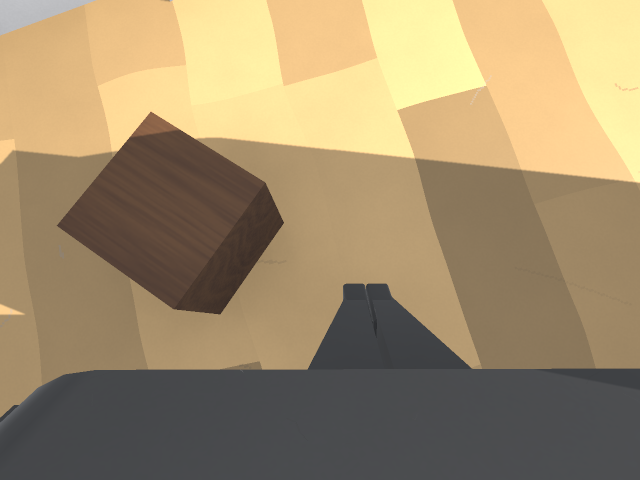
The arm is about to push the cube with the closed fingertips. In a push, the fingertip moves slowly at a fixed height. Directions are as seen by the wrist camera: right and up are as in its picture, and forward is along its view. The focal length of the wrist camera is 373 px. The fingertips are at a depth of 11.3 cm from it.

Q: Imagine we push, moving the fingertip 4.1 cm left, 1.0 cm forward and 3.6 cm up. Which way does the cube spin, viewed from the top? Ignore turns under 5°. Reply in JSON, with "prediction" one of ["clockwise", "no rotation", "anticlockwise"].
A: {"prediction": "anticlockwise"}
